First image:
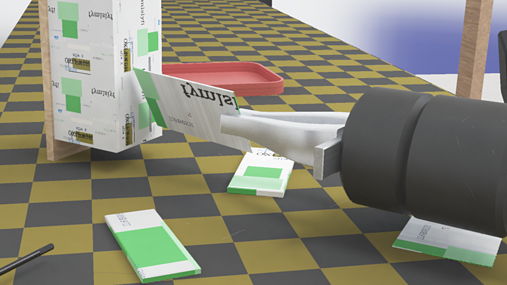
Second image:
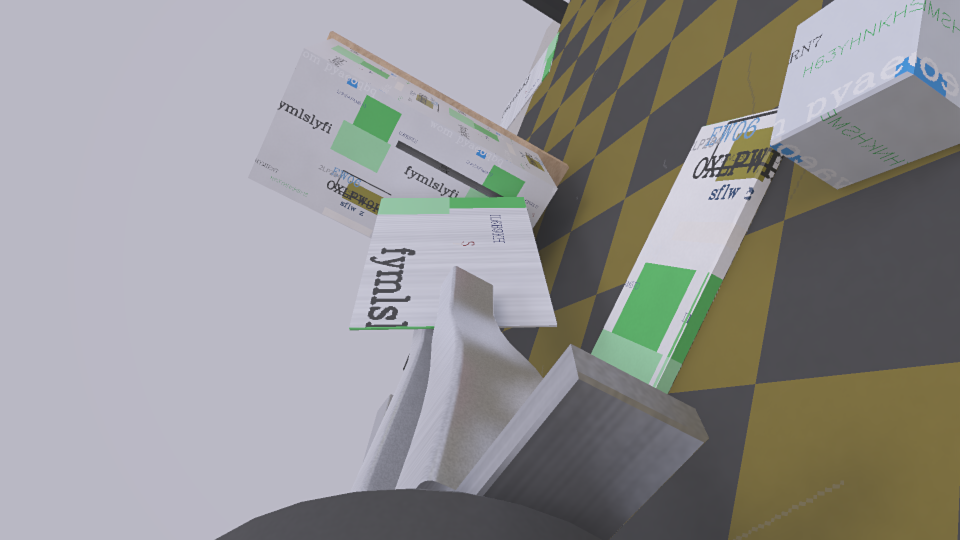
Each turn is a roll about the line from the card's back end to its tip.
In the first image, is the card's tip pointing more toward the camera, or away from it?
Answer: away
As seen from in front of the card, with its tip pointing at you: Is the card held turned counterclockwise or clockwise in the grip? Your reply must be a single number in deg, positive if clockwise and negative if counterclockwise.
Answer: 30
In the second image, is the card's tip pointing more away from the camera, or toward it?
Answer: away
